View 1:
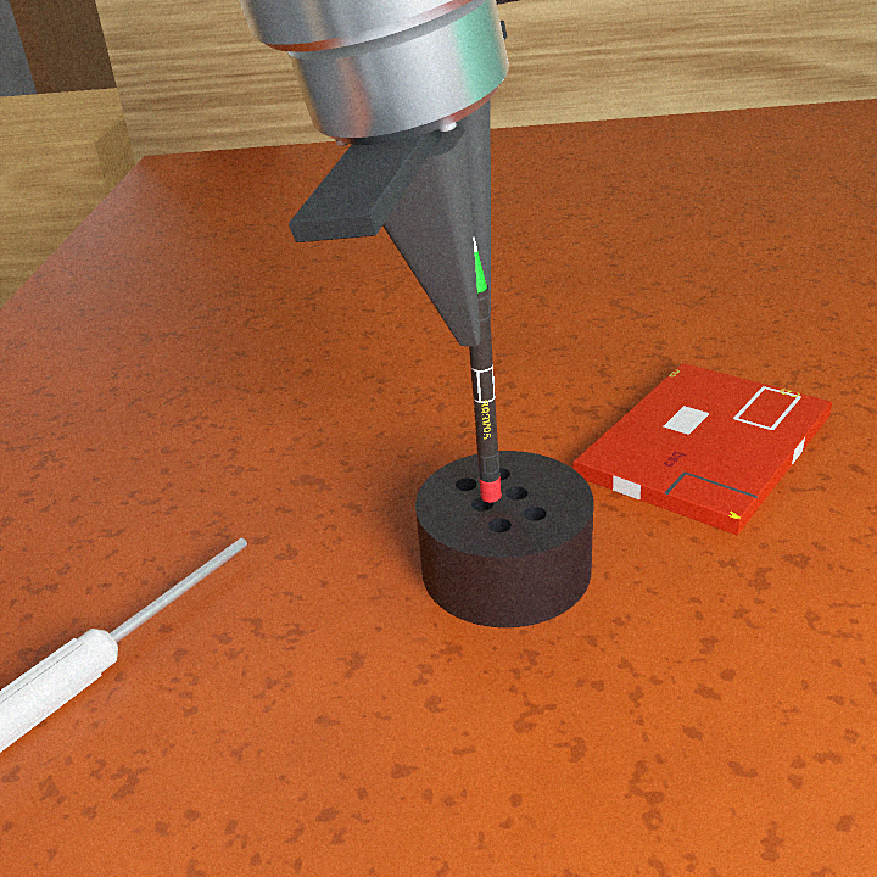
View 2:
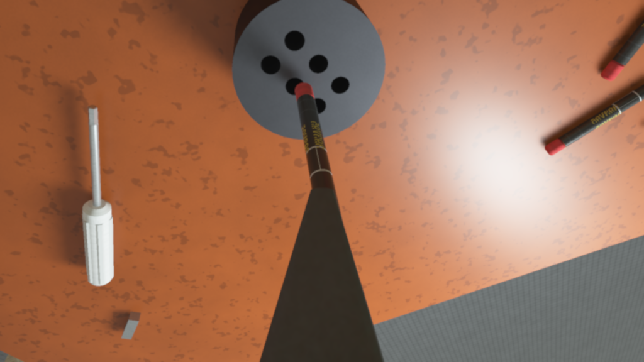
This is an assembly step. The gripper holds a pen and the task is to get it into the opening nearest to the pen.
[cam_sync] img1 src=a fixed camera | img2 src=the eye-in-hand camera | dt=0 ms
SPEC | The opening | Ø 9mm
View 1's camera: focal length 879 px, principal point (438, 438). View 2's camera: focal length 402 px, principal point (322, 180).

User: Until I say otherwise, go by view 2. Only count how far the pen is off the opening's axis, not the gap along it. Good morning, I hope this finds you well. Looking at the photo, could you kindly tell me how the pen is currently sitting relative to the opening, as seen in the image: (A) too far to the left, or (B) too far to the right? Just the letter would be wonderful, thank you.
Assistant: B
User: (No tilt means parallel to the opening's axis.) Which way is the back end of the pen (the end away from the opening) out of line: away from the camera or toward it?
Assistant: Away from the camera
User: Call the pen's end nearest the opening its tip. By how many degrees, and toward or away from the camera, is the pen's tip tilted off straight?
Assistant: 3.6 degrees, toward the camera.
